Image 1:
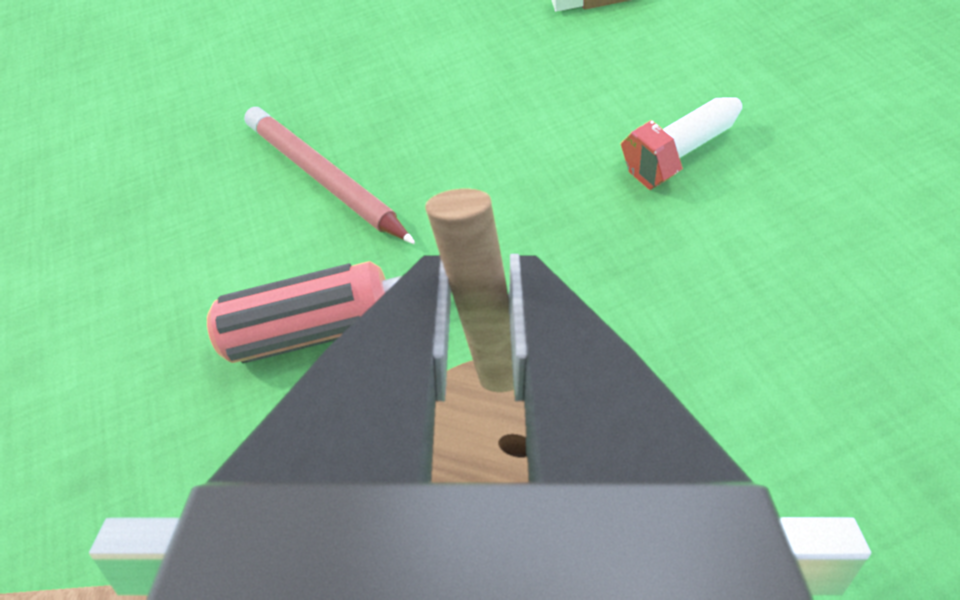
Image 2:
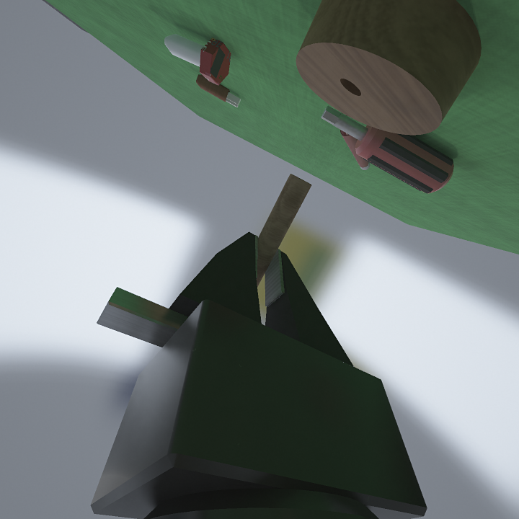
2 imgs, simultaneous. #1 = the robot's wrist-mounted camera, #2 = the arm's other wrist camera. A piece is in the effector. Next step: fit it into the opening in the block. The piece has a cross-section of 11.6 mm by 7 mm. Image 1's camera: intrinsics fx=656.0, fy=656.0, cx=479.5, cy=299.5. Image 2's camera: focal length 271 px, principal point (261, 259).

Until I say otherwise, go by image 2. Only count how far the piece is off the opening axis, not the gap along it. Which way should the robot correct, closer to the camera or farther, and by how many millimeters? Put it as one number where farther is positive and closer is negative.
-3 mm
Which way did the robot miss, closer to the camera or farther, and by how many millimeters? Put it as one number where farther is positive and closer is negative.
+3 mm
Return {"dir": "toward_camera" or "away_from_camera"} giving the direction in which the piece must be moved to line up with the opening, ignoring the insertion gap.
{"dir": "toward_camera"}
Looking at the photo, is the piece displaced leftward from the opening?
Yes
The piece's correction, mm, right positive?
1 mm
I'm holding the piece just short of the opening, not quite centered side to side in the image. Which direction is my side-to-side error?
Leftward.
